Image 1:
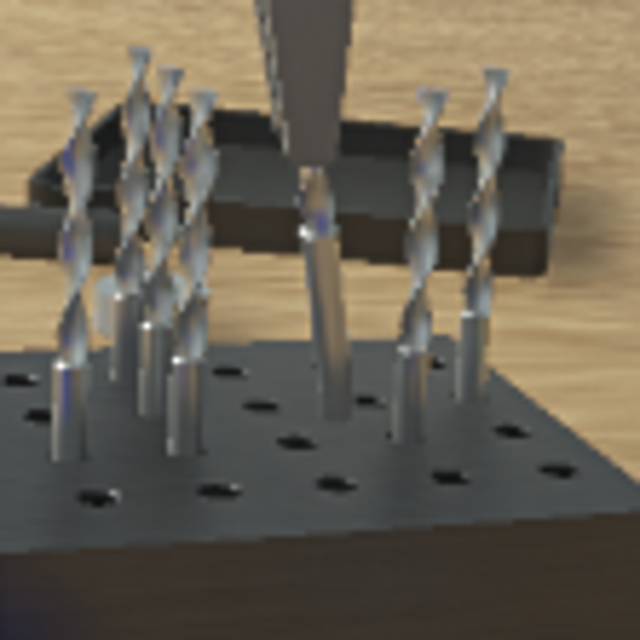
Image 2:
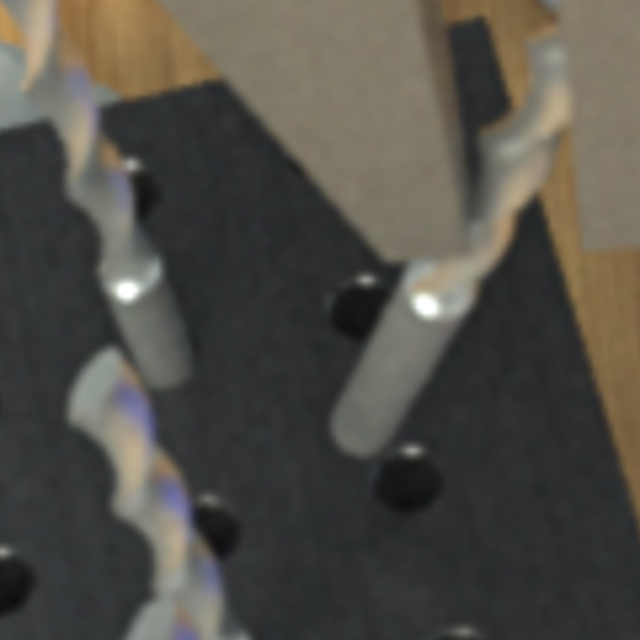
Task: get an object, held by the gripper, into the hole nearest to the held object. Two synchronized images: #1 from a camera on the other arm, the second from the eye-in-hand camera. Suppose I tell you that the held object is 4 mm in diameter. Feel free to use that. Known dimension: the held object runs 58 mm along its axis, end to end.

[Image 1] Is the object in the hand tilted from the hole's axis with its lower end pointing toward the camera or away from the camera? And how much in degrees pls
Away, 18.9°

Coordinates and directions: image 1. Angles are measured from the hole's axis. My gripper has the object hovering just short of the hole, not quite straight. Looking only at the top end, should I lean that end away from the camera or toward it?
Away from the camera.

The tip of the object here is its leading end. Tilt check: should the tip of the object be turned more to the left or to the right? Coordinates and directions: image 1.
left
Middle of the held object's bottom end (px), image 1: [338, 416]
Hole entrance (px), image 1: [336, 484]
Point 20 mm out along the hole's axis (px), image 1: [347, 318]
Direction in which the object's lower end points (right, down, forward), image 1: [0.12, 0.82, 0.56]
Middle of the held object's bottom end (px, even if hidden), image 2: [360, 428]
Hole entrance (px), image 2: [407, 480]
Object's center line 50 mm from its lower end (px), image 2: [548, 90]
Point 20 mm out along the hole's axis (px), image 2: [370, 326]
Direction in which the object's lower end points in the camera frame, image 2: [-0.29, 0.21, 0.94]
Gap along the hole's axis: 7.5 mm
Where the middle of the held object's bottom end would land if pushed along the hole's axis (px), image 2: [375, 482]
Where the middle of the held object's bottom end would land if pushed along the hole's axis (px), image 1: [334, 477]

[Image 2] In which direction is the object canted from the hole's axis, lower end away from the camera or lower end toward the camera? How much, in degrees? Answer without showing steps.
Away, 14.3°
